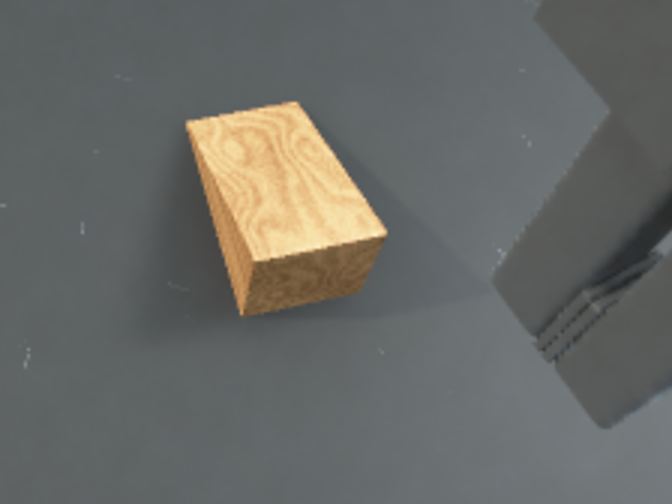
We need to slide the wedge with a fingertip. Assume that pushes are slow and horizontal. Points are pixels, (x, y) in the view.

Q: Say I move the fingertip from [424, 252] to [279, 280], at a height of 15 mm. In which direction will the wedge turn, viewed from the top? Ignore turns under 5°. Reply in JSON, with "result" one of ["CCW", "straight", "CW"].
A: {"result": "CW"}
